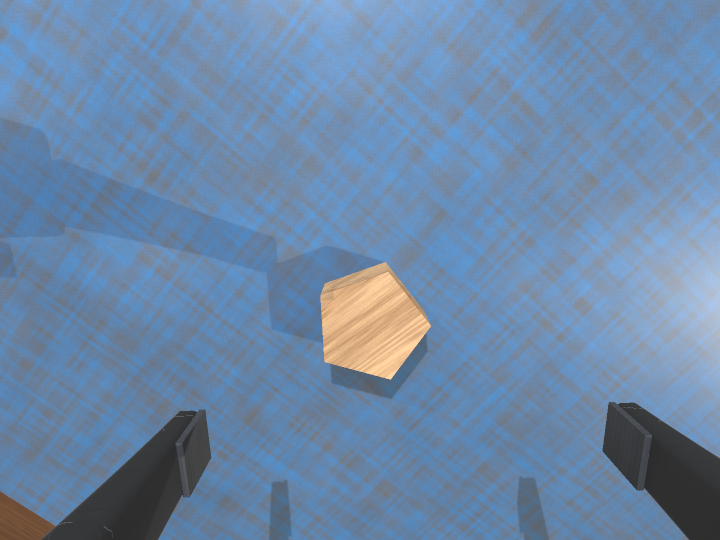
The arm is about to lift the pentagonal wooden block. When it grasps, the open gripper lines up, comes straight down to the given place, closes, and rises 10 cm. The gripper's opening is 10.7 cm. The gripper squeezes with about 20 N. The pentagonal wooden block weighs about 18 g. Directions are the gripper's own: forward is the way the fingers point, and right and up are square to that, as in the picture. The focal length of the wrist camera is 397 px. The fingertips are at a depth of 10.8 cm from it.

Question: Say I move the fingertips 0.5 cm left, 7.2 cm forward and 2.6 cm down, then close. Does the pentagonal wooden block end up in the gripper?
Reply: No.
